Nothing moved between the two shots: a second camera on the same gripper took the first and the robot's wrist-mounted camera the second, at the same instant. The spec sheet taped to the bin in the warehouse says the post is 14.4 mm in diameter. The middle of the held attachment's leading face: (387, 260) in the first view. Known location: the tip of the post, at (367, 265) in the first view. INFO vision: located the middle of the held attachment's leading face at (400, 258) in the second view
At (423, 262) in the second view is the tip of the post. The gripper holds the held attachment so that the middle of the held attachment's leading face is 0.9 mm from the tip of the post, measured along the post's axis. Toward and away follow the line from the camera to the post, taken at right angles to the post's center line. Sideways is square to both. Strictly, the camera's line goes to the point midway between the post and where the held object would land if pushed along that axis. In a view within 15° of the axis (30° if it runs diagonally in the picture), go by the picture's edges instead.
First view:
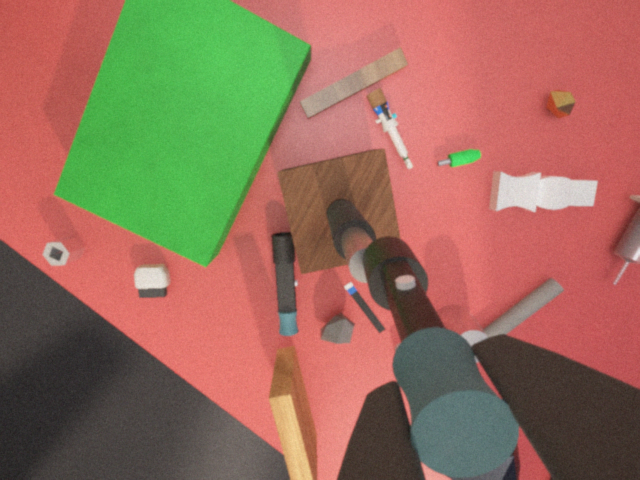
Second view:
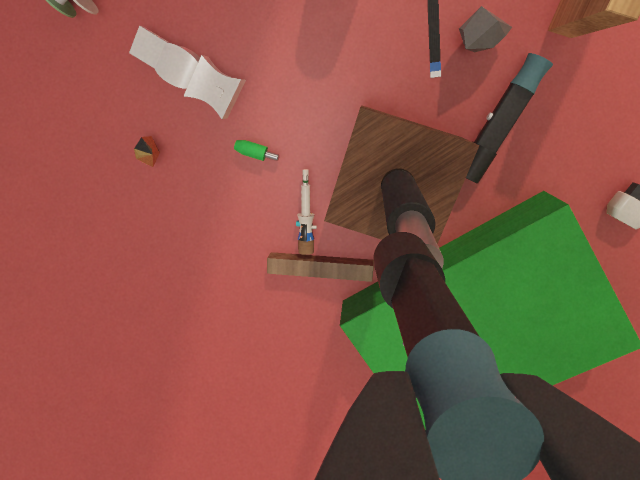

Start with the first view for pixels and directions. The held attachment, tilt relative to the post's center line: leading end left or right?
right

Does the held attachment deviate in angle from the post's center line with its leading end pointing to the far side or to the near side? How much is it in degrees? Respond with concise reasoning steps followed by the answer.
Leading end at (387, 260)
50 mm back along its center line: (414, 321)
If it were straight, that would be at (422, 309)
The difference has a component of 6.7 px to the far side
At about 3.44 px/mm, that's 6.7 / 3.44 = 1.9 mm
Its tail end leans asin(1.9 / 50) = 2° that way, so its leading end points to the near side
Answer: 2° to the near side

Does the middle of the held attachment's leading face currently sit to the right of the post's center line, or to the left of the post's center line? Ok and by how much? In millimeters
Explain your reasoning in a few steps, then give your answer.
Leading end at (387, 260), post at (367, 265)
Gap along the axis ≈ 0.9 mm
Pushed straight on, it lands at (387, 259)
Its miss has a component of 20.2 px right
Scale that way ≈ 2.54 px/mm
Offset = 20.2 / 2.54 = 8.0 mm
Answer: 8.0 mm right

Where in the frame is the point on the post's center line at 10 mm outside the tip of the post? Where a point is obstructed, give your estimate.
(371, 273)

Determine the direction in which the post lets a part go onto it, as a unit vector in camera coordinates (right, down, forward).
[0.00, -0.21, 0.98]

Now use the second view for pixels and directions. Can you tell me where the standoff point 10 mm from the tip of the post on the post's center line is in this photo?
(426, 273)

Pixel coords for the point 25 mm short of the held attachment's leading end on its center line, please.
(412, 284)

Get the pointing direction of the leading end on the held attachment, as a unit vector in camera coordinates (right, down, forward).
[0.04, -0.28, 0.96]

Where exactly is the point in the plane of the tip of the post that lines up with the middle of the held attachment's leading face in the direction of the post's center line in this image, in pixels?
(400, 257)
